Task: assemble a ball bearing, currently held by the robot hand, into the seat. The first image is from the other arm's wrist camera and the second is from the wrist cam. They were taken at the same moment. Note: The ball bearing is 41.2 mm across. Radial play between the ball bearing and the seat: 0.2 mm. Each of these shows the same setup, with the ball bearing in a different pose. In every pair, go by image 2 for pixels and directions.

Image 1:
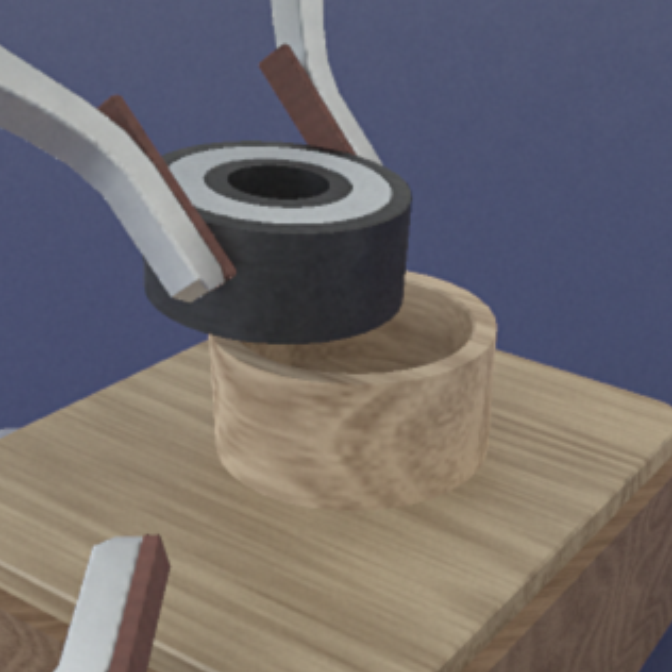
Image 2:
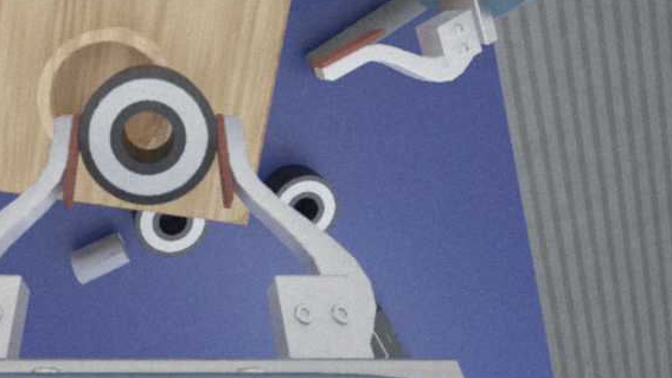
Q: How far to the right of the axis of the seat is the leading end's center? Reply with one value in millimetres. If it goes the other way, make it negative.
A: 14.0
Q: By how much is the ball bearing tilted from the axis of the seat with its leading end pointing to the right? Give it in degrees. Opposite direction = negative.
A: 0
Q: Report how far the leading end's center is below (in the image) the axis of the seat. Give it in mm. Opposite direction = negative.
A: 6.6

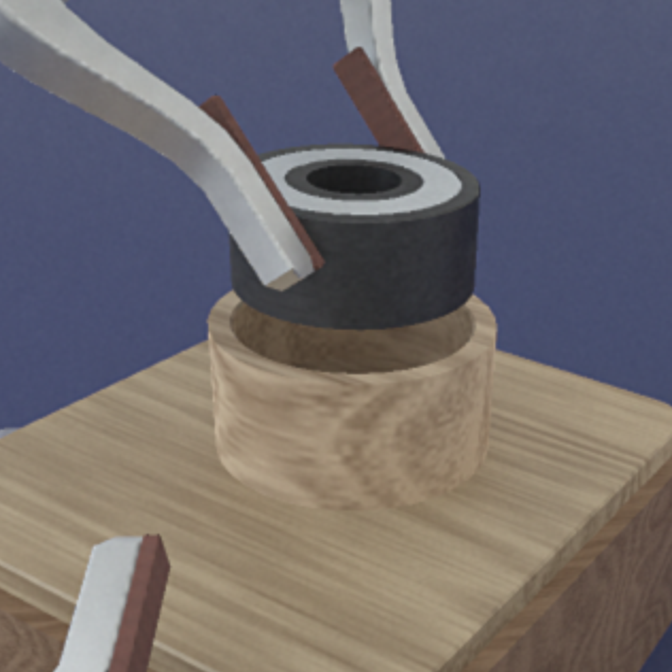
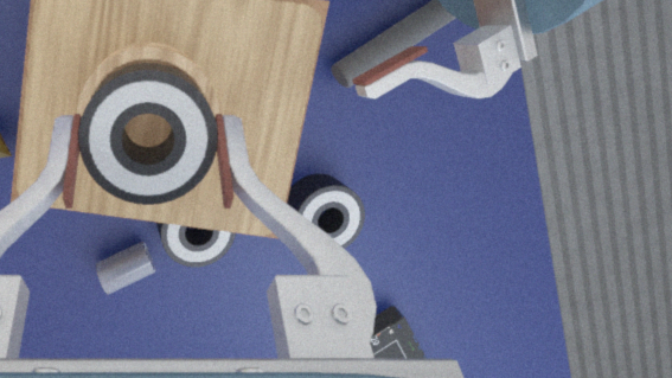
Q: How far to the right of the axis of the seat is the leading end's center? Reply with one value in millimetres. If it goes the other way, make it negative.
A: 0.0
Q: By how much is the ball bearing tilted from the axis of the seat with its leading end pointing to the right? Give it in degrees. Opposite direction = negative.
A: 0
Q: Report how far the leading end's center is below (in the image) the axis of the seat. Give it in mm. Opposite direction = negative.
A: 0.0

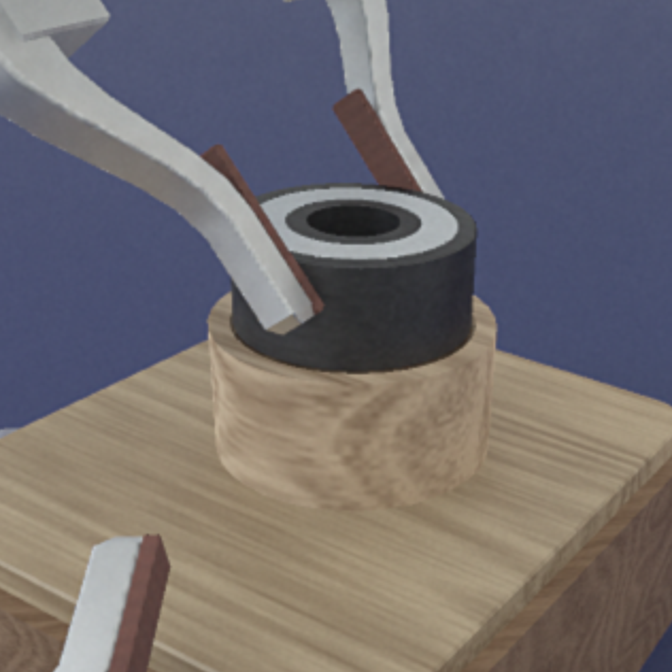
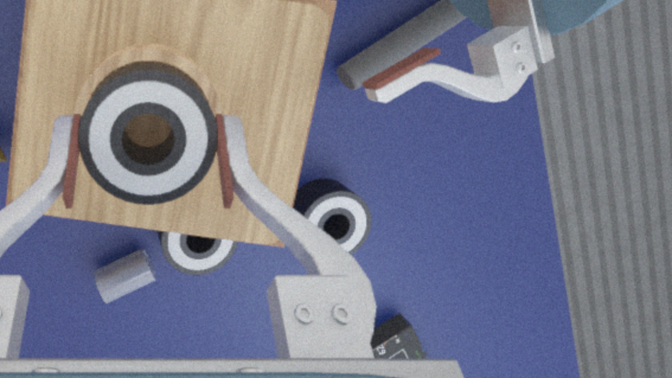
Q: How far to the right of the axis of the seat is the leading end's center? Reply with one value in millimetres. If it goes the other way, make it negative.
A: 0.0
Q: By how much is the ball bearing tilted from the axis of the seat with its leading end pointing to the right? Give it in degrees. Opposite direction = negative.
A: 0
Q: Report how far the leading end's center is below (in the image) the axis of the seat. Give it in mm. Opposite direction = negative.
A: 0.1

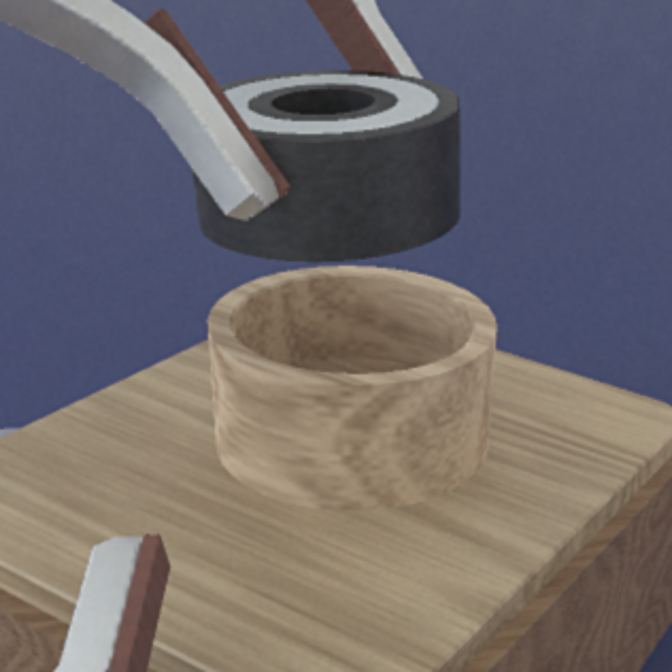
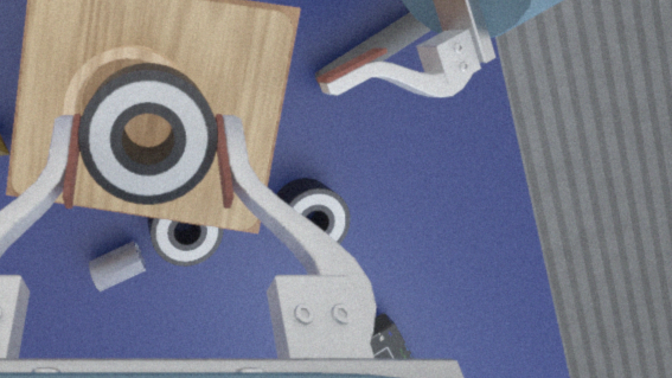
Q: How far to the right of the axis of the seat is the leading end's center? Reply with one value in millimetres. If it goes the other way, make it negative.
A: 8.2
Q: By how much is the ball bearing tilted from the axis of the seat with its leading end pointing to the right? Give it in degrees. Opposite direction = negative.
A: -2
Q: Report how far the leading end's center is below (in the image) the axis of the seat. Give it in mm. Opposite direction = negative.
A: -0.3

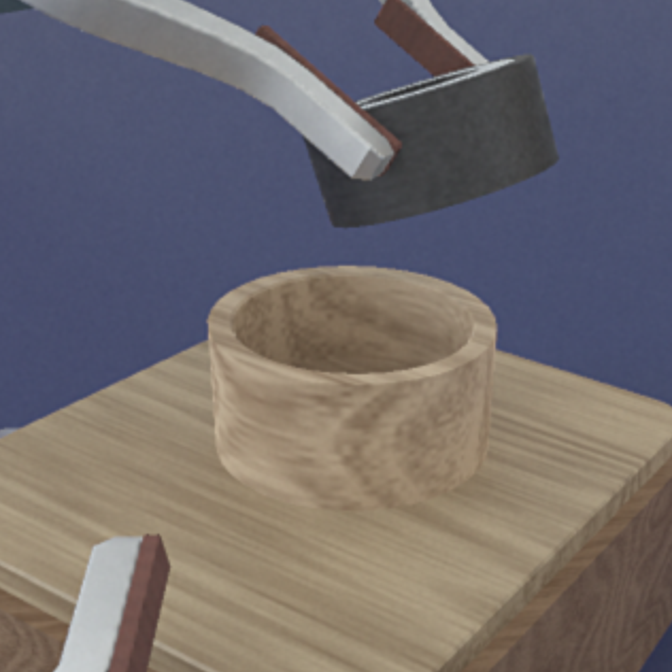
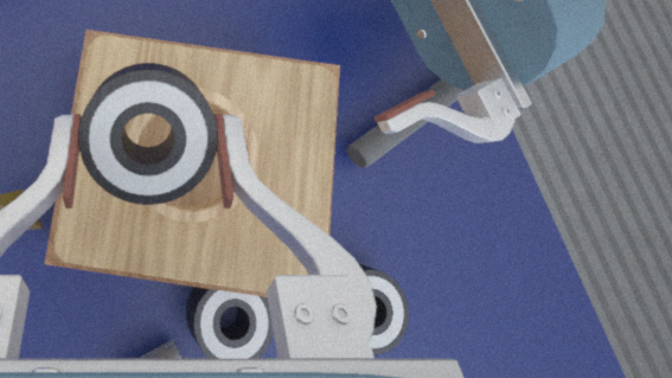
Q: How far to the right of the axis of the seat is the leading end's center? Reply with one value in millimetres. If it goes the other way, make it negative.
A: -16.6
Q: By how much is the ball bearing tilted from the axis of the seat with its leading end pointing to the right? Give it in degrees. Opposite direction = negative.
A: 1
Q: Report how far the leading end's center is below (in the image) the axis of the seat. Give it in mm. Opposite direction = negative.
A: -8.6

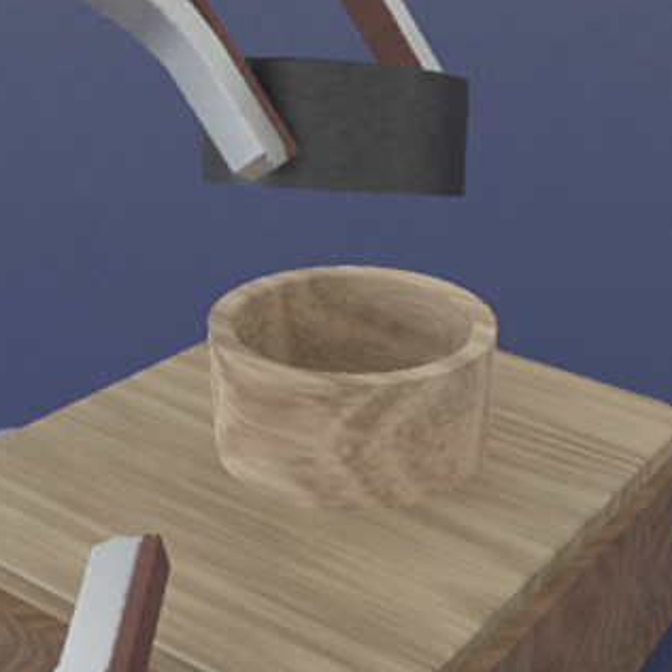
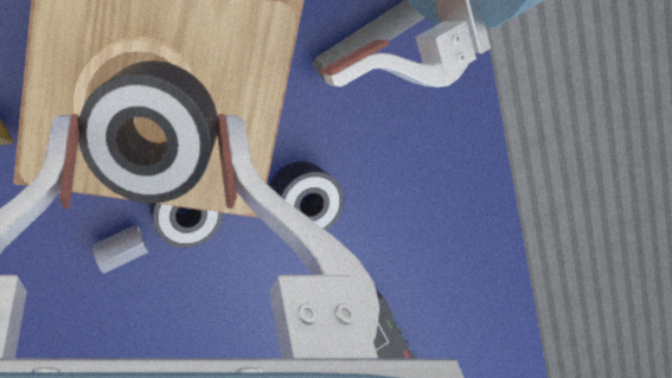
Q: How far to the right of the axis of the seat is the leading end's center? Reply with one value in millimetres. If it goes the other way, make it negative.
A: 6.8
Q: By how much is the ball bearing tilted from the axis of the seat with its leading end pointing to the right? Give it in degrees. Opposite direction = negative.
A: 16
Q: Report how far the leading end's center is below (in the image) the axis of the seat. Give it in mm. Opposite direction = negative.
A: -0.1
